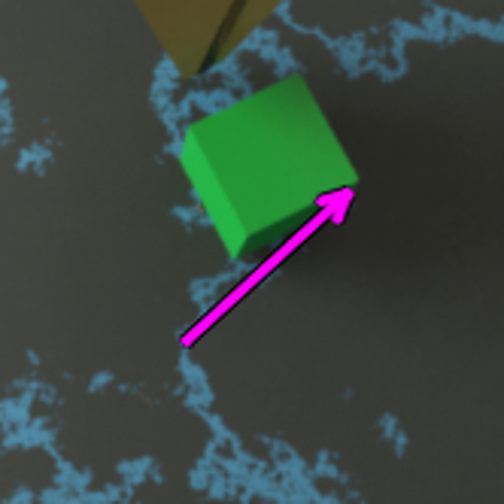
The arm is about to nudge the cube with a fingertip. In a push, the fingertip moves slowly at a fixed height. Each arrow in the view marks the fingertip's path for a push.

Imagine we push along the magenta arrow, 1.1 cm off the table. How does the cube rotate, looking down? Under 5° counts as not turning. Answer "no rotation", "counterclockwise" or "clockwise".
counterclockwise
